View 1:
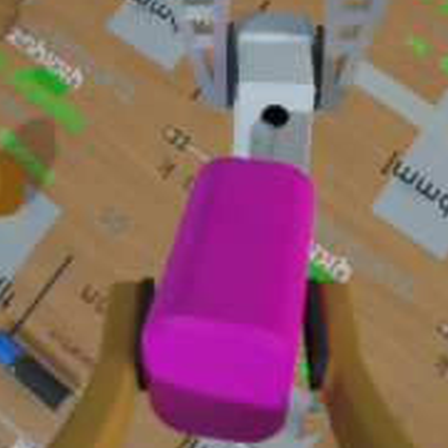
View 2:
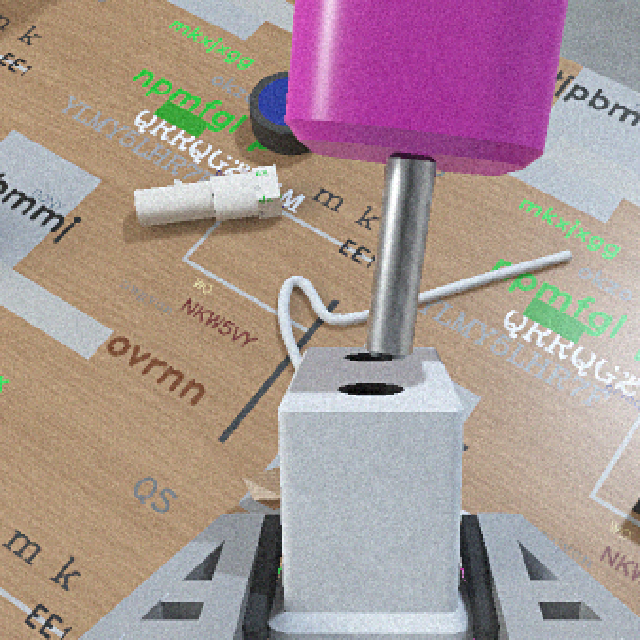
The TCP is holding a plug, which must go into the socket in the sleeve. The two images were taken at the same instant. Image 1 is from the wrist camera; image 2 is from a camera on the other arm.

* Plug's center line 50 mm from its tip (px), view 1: (225, 350)
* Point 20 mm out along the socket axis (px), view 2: (371, 167)
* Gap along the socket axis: 2.8 mm
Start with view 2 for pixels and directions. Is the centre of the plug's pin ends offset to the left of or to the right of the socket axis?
Right
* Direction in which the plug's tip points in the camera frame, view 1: [0.21, -0.54, 0.82]
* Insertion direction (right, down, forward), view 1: [0.10, -0.55, 0.83]
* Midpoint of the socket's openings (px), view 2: (371, 371)
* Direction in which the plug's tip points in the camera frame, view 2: [-0.12, 0.95, 0.28]
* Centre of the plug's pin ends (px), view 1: (264, 166)
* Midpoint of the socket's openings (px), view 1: (272, 152)
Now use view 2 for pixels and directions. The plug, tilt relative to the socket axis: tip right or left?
Left
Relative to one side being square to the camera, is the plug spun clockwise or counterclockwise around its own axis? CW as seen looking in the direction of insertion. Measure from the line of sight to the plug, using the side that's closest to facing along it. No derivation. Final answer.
Counterclockwise
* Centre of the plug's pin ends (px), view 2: (387, 341)
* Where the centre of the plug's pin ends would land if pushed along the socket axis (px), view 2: (386, 368)
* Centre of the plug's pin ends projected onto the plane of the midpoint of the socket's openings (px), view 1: (264, 158)
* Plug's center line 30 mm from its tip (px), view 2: (425, 27)
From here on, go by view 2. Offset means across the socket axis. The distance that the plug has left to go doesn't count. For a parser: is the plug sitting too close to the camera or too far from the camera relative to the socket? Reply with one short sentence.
It is too far from the camera.
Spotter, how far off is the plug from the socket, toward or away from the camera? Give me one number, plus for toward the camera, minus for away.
-1.8 mm
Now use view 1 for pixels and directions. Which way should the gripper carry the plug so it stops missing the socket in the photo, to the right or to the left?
It should carry it to the right.
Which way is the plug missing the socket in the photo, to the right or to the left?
It's missing it to the left.
